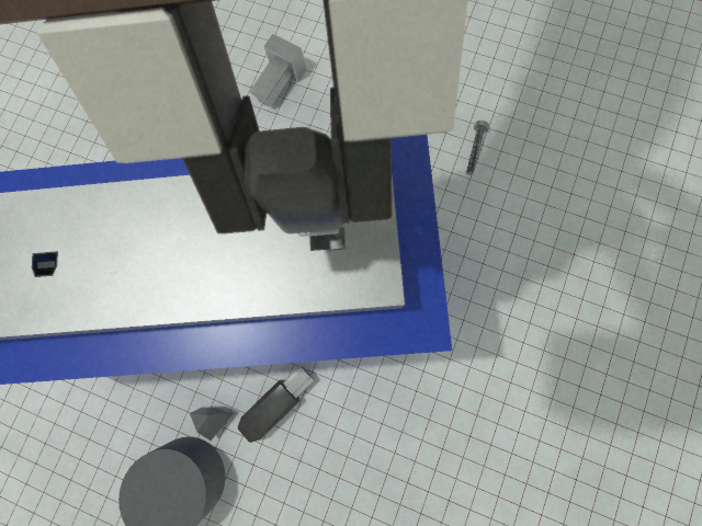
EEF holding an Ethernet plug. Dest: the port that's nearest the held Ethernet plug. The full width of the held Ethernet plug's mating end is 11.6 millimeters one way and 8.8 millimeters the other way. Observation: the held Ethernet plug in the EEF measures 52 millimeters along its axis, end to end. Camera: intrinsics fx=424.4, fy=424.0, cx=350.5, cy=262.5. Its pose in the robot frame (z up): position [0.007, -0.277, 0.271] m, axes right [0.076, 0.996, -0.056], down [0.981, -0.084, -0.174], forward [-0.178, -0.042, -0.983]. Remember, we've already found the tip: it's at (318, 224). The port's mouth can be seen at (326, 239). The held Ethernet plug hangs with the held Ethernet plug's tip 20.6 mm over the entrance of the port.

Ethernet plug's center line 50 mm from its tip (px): (284, 154)
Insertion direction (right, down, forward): [0.06, 0.17, 0.98]
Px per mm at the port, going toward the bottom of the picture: 2.8
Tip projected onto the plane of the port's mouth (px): (326, 240)
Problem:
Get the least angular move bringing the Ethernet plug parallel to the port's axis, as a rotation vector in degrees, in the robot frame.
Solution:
[0, 0, 0]
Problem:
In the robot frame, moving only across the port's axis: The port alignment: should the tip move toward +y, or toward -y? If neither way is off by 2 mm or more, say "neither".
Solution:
neither
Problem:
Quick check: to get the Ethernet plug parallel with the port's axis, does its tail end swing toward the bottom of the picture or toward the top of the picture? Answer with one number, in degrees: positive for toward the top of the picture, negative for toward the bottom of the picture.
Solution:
0
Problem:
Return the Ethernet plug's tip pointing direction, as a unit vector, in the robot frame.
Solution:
[0.00, 0.00, -1.00]
